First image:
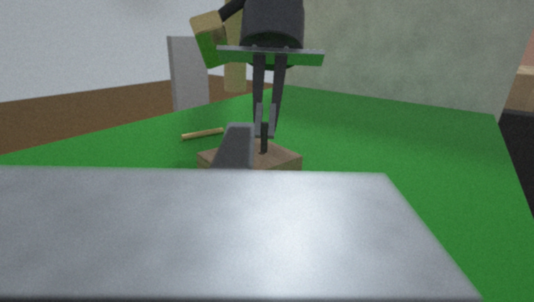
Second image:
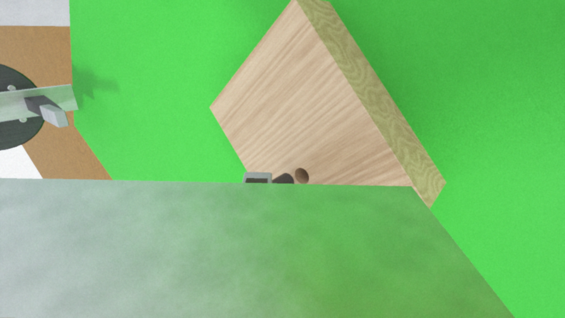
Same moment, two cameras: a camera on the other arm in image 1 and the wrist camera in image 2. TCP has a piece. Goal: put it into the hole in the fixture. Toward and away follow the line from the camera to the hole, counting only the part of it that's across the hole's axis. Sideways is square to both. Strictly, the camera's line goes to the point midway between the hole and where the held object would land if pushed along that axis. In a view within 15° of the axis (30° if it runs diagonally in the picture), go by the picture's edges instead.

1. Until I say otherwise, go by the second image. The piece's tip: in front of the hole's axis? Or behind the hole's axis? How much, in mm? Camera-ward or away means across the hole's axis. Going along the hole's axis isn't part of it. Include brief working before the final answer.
The second image: leading end at [287, 180], hole at [301, 176]
The first image: leading end at [263, 151], hole at [261, 153]
Let g be the gap along the axis, d the offset away from the second image's camera, and s the offset downward in the second image
s ≈ -1.4 mm
In the second image it looks 6.4 mm out along the axis: 0.68 g + 0.74 d + 0.01 s = 6.4
In the first image it looks 1.6 mm out along the axis: 0.92 g - 0.31 d + 0.25 s = 1.6
Solving: g = 3.8 mm, d = 5.1 mm
Answer: 5.1 mm behind
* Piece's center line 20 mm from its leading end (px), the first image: [264, 133]
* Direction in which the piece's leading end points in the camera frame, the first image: [-0.03, 0.93, 0.36]
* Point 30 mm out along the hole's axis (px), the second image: [253, 205]
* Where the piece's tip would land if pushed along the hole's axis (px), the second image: [292, 177]
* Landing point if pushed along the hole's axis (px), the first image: [263, 155]
